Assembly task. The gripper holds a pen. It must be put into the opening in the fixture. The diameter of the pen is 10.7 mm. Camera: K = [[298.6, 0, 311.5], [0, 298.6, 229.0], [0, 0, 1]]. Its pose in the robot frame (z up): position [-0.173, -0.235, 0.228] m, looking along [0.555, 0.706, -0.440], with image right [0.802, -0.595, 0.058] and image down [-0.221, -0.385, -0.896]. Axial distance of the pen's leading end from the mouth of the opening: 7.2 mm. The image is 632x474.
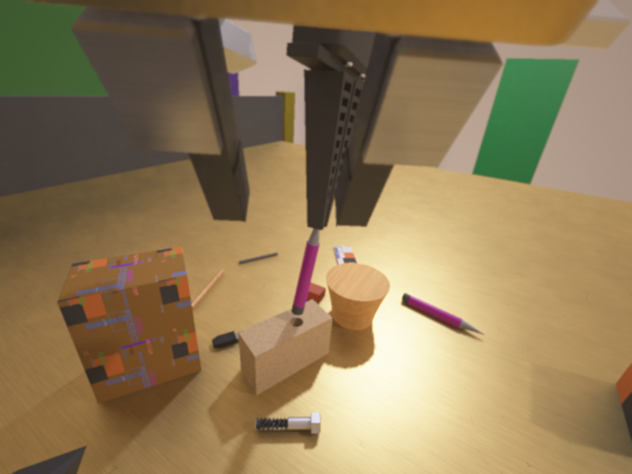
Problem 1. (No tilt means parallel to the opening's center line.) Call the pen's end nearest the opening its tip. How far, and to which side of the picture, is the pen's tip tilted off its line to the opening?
9° to the left
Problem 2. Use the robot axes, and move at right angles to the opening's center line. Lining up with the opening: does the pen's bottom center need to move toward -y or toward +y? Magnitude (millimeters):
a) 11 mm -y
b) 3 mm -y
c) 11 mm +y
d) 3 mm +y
b
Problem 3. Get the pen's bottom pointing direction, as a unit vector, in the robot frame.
[-0.17, 0.03, -0.99]
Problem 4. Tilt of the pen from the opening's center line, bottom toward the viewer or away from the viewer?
Toward
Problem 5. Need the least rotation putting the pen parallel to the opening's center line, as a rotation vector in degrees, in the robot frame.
[-2, -10, 0]
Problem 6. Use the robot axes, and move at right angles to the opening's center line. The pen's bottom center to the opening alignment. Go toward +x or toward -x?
-x
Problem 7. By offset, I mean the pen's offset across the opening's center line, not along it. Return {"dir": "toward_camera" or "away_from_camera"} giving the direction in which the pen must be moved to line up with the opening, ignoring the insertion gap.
{"dir": "toward_camera"}
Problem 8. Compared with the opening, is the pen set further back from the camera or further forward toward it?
Further back
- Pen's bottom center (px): [297, 312]
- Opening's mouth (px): [296, 322]
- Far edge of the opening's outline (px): [296, 317]
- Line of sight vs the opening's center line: 47 degrees
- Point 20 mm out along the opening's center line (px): [297, 303]
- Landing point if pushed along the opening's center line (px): [296, 318]
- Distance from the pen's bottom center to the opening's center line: 4 mm
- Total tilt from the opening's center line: 10 degrees
